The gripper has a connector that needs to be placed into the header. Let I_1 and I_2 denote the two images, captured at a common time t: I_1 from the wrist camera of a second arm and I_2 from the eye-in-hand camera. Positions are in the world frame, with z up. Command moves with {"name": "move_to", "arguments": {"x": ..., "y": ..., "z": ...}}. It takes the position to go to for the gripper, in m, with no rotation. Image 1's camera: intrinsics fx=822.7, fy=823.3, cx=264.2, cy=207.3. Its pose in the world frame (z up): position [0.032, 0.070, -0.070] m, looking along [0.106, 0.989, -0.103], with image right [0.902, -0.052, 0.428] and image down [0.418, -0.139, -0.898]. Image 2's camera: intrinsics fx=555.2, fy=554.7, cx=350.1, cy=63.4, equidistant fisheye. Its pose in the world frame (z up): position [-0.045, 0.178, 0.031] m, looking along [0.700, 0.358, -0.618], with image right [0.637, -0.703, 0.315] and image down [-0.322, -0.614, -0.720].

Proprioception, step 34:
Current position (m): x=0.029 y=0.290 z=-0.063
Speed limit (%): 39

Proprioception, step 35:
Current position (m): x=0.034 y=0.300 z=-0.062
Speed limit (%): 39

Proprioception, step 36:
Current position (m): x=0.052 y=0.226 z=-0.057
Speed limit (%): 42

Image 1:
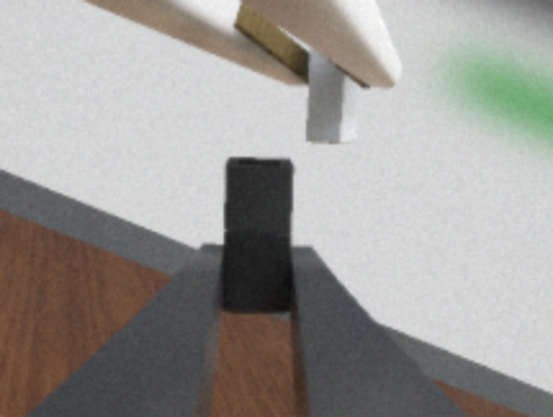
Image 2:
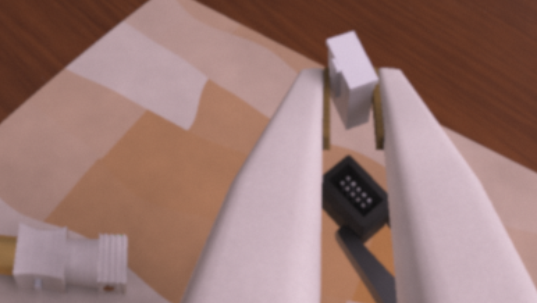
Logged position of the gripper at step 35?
x=0.034 y=0.300 z=-0.062

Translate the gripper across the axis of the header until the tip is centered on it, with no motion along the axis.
{"name": "move_to", "arguments": {"x": 0.039, "y": 0.208, "z": -0.063}}

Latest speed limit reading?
42%
